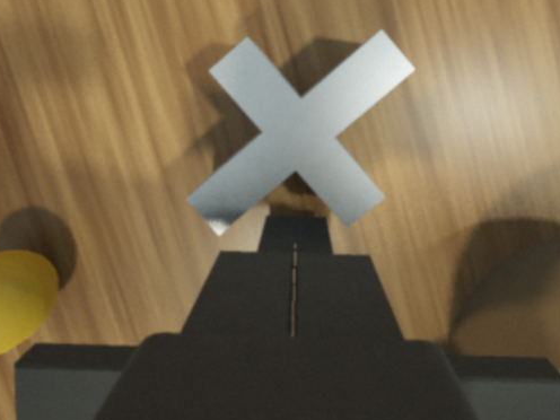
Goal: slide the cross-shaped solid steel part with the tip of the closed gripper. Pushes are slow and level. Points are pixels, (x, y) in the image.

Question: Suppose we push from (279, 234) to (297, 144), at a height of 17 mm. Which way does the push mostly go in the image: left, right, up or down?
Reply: up

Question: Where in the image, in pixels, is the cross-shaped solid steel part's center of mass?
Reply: (298, 128)

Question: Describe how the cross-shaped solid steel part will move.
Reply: It slides along with almost no turn.
